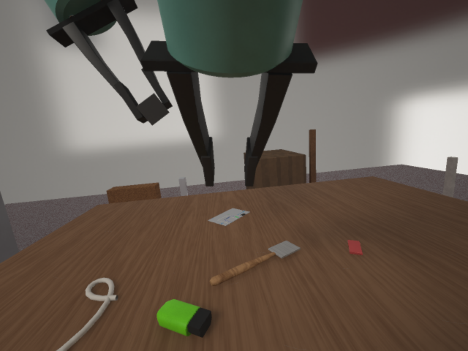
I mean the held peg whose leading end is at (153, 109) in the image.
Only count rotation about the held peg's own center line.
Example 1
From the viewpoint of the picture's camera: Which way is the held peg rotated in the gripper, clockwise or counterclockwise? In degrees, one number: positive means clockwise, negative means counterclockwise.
-6

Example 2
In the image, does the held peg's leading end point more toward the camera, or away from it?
Toward
